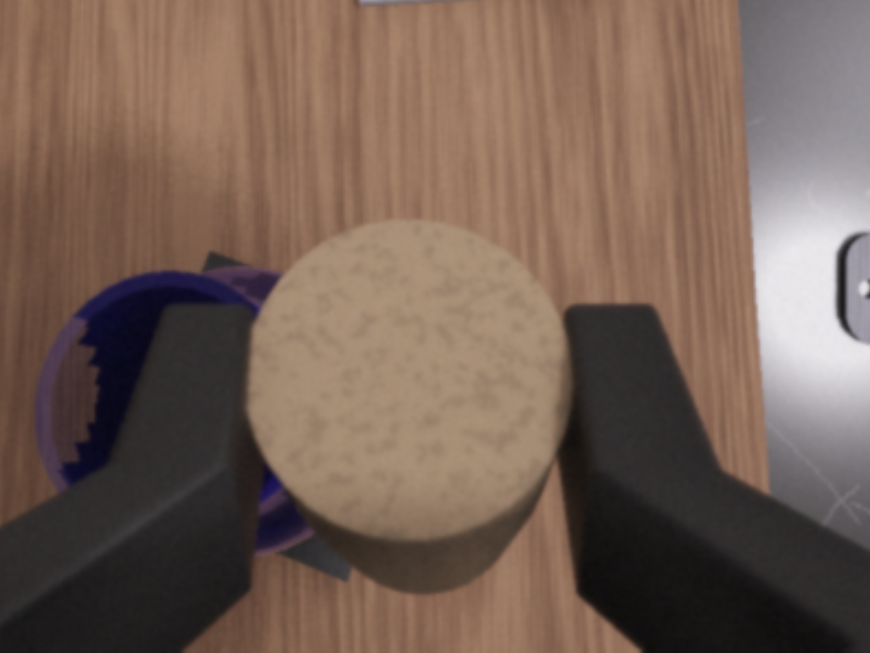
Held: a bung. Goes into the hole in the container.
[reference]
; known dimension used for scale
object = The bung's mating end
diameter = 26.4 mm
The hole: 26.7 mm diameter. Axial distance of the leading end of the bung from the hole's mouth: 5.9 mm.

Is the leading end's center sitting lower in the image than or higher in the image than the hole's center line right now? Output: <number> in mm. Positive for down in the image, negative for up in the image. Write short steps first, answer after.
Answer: Leading end at [419, 482], hole at [162, 402]
Gap along the axis ≈ 5.9 mm
Pushed straight in, it lands at [419, 479]
Its miss has a component of 76.1 px down in the image
Scale that way ≈ 9.31 px/mm
Offset = 76.1 / 9.31 = 8.2 mm
Answer: 8.2
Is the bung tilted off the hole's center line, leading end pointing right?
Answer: Yes
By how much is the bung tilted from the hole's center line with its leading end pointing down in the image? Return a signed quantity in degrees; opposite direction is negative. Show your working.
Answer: Leading end at [419, 482]
30 mm back along its center line: [407, 378]
If it were straight, that would be at [423, 502]
The difference has a component of 122.7 px up in the image
At about 12.47 px/mm, that's 122.7 / 12.47 = 9.8 mm
Its tail end leans asin(9.8 / 30) = 19° that way, so its leading end points down in the image
Answer: 19
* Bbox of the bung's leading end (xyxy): [318, 381, 523, 594]
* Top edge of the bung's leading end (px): [418, 381]
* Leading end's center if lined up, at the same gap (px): [152, 402]
